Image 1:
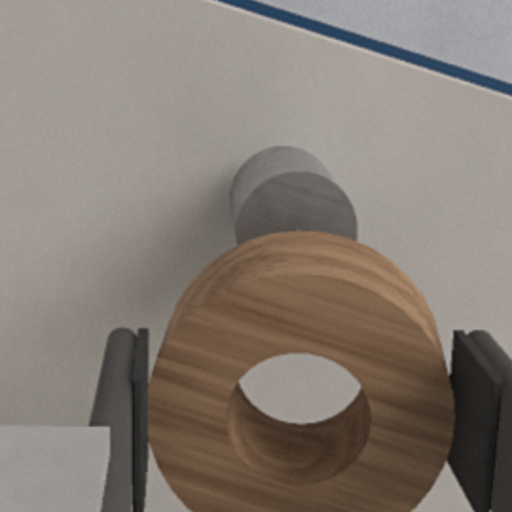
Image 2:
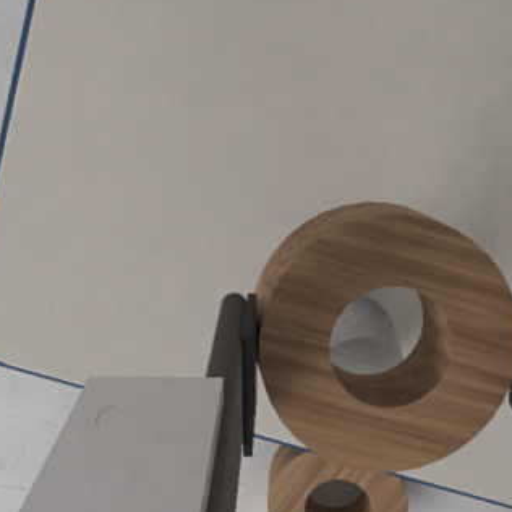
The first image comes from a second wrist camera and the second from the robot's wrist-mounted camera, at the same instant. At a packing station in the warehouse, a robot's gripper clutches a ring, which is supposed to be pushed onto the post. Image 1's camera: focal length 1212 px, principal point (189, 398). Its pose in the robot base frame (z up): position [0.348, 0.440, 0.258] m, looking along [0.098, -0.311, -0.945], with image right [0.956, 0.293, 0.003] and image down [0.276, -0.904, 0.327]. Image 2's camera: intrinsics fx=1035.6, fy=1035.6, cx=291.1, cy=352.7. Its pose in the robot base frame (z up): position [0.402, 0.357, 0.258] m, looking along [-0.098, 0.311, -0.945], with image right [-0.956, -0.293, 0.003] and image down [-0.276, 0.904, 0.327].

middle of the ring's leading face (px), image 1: (300, 364)
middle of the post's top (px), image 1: (296, 232)
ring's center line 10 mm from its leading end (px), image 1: (299, 394)
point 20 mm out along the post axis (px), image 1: (310, 265)
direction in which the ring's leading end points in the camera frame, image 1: [0.10, -0.40, 0.91]
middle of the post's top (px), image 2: (360, 384)
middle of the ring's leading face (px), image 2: (368, 320)
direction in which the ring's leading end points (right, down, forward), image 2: [-0.11, -0.24, 0.96]
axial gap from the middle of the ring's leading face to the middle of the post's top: 12 mm
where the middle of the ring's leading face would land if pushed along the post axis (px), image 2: (363, 298)
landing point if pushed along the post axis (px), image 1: (293, 338)

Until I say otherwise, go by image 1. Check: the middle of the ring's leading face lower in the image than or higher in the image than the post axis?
lower

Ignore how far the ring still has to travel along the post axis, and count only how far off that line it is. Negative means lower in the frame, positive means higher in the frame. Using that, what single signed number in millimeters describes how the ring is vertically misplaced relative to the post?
-15 mm

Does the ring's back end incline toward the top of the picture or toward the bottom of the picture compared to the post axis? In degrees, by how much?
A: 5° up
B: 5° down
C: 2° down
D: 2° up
B

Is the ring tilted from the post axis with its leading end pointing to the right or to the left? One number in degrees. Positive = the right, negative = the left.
6

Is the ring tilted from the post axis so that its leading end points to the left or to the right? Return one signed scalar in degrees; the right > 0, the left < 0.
6

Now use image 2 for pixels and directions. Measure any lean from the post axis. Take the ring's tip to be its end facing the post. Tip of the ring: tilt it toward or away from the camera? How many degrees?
Toward, 3°

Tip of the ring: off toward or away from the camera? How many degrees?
Away, 3°
